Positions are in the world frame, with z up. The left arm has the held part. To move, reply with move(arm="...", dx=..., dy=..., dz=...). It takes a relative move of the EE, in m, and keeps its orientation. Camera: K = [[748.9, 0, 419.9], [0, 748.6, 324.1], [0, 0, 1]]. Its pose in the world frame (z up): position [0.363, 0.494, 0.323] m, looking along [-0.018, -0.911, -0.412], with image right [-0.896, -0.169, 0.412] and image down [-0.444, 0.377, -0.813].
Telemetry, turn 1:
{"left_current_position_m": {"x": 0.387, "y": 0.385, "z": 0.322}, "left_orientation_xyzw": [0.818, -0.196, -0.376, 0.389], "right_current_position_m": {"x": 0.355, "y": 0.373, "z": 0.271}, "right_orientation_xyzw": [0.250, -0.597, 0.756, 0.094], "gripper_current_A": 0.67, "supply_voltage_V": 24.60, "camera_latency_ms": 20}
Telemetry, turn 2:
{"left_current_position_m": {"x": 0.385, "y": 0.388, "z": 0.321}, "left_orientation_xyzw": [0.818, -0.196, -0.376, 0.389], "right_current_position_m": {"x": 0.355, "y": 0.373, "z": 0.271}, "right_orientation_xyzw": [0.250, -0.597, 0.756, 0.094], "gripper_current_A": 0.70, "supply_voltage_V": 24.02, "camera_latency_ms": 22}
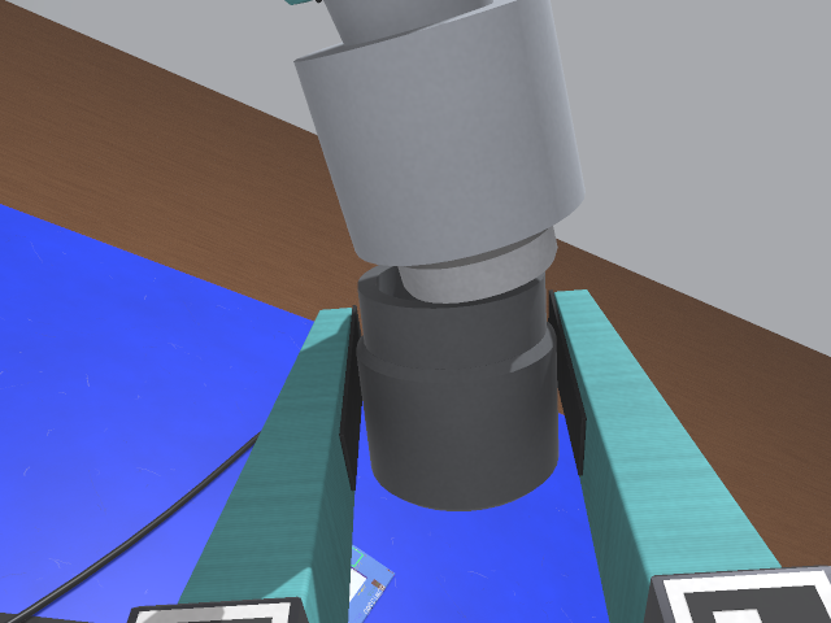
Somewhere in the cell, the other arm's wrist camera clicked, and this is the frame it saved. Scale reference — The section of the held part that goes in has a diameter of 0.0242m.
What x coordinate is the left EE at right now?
0.385
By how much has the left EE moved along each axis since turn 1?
{"x": -0.002, "y": 0.003, "z": -0.001}
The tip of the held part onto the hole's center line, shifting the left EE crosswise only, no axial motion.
move(arm="left", dx=0.005, dy=-0.004, dz=-0.003)
